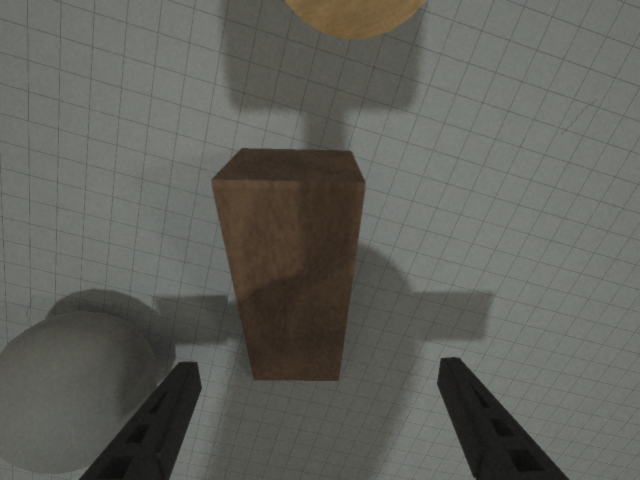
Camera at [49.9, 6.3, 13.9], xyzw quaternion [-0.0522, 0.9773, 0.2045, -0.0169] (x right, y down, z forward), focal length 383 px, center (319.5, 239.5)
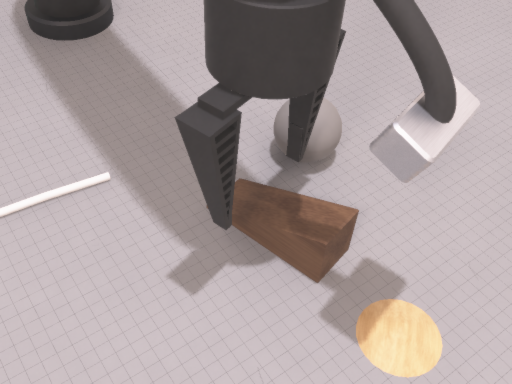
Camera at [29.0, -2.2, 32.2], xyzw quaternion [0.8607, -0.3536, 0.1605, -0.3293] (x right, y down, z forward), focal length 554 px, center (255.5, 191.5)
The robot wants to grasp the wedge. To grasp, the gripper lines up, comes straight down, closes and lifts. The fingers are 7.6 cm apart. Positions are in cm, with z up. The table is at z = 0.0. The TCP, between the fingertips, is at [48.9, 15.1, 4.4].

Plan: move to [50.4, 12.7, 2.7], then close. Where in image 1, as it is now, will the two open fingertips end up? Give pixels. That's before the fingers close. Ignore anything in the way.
[165, 280] and [394, 277]

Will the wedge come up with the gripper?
Yes.

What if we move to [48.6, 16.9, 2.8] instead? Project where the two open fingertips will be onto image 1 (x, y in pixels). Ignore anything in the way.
[220, 383] and [422, 380]

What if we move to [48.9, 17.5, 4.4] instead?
[201, 428] and [422, 424]

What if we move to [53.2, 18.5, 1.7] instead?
[112, 385] and [297, 381]

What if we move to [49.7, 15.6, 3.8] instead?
[180, 373] and [406, 369]

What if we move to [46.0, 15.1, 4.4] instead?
[291, 381] and [526, 377]

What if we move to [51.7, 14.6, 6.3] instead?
[73, 406] and [362, 401]
